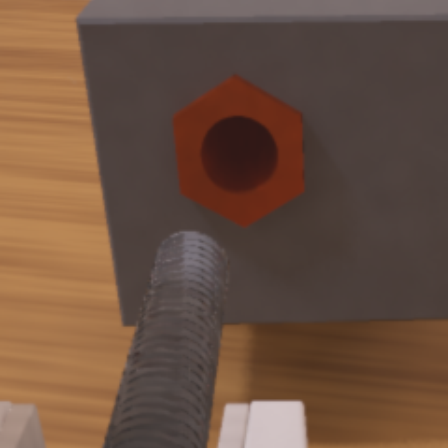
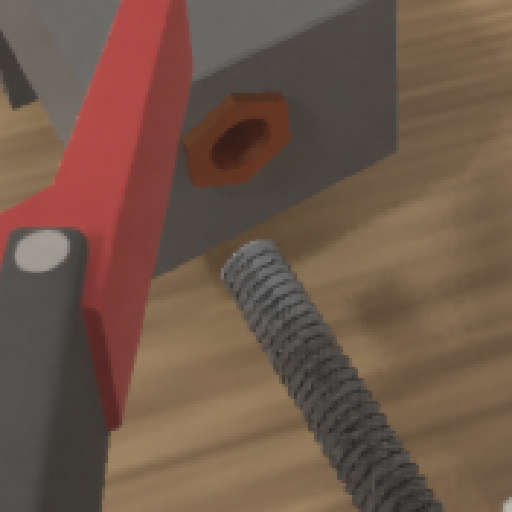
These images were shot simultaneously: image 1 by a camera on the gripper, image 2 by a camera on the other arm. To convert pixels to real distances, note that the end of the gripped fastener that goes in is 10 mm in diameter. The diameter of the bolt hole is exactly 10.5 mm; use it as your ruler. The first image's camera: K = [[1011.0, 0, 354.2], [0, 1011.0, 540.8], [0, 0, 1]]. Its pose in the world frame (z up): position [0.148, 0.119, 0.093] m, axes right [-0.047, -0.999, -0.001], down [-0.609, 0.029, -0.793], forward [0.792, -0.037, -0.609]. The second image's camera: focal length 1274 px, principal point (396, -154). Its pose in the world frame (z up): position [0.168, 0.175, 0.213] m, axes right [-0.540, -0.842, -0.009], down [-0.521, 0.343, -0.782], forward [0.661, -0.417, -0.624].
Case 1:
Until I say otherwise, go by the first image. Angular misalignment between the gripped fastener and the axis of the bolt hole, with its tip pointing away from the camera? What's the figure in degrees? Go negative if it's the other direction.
-1
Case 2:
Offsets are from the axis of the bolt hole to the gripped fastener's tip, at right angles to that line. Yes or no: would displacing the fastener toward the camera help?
Yes
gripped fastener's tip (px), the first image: (192, 265)
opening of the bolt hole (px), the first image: (239, 156)
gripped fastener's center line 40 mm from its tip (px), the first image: (159, 430)
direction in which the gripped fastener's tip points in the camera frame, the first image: [-0.04, -0.63, 0.78]
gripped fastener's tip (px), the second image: (248, 261)
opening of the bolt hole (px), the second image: (241, 144)
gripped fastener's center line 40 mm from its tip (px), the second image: (386, 486)
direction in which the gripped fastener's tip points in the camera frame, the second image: [-0.54, -0.54, 0.65]
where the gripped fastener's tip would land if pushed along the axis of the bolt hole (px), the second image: (211, 201)
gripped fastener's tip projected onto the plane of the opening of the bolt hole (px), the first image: (199, 229)
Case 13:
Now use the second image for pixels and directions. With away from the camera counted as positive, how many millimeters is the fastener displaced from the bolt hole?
8.1 mm
